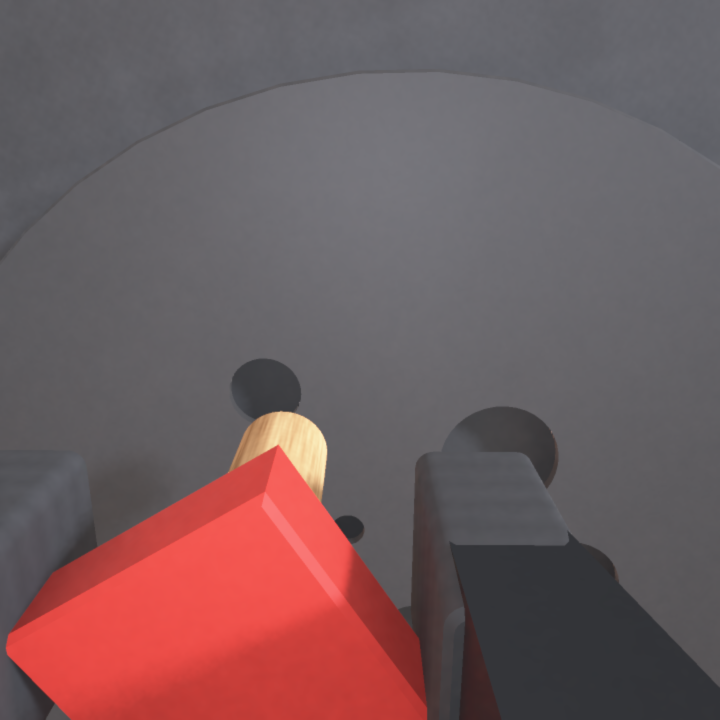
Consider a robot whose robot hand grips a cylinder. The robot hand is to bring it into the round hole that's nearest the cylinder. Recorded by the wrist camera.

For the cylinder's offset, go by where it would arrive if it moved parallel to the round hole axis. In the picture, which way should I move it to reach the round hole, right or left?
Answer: left
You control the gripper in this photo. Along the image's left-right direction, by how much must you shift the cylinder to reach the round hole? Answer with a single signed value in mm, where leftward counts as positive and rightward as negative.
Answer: +4.5 mm
